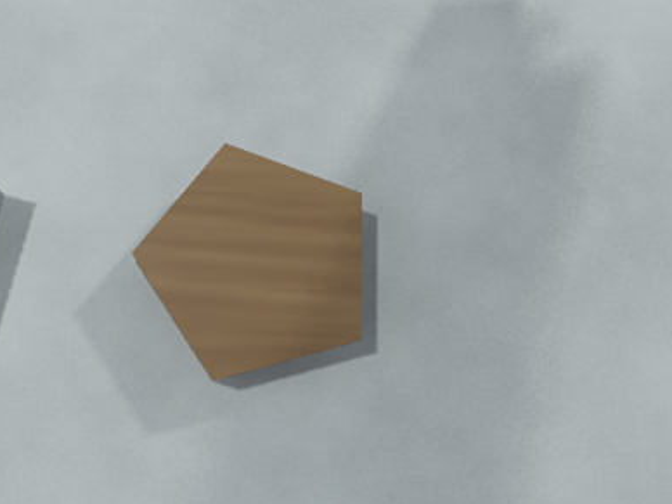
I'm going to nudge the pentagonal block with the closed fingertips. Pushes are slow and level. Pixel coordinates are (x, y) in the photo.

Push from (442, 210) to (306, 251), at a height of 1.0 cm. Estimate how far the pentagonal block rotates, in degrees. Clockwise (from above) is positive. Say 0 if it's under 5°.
0
